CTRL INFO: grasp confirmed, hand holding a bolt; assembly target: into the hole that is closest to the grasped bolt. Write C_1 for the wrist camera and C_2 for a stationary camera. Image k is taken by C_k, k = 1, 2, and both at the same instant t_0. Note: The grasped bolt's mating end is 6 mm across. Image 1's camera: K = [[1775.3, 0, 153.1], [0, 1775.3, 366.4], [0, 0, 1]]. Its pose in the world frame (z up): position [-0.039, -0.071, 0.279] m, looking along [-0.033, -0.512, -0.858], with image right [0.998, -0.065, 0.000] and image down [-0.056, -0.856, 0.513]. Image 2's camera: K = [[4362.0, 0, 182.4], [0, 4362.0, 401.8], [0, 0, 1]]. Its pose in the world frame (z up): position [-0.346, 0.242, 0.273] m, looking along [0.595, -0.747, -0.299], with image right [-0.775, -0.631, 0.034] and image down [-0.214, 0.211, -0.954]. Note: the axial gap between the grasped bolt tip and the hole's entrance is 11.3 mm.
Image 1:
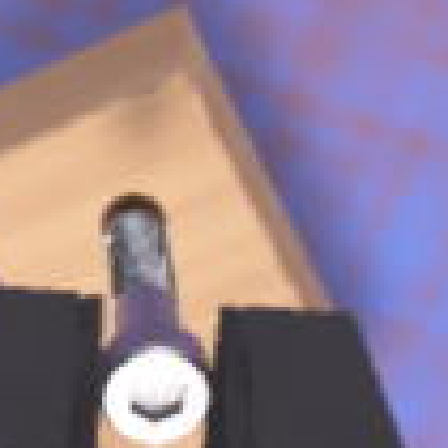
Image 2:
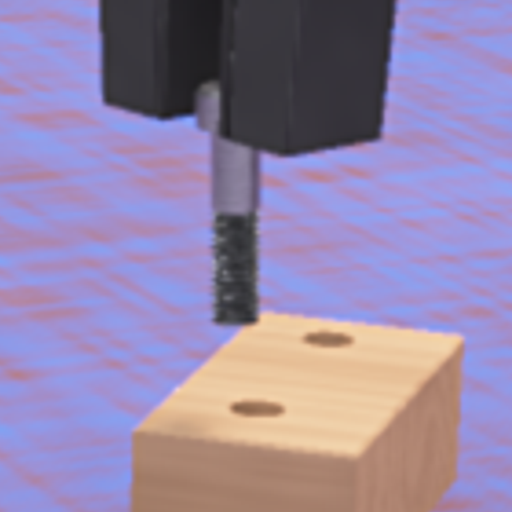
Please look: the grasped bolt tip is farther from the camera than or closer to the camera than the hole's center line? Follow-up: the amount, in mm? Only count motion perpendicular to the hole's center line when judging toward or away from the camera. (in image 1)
closer, 4 mm
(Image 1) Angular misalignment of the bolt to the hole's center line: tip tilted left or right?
left
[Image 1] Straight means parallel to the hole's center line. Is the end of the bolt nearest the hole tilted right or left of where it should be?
left
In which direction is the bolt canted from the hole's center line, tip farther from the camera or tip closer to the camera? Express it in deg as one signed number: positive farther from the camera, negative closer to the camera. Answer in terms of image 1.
-1
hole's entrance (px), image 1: (133, 223)
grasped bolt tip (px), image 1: (137, 238)
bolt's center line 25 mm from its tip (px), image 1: (154, 379)
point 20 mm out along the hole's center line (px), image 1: (131, 320)
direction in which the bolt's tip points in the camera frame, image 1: [-0.07, -0.52, 0.85]
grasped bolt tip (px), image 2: (235, 322)
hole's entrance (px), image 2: (257, 409)
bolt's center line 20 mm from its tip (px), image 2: (235, 155)
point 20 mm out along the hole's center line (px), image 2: (264, 246)
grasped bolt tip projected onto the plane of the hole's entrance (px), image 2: (232, 415)
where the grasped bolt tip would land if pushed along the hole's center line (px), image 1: (138, 187)
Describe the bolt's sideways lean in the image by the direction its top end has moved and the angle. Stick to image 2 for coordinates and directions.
Left, 2°
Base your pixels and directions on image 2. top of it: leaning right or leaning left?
left
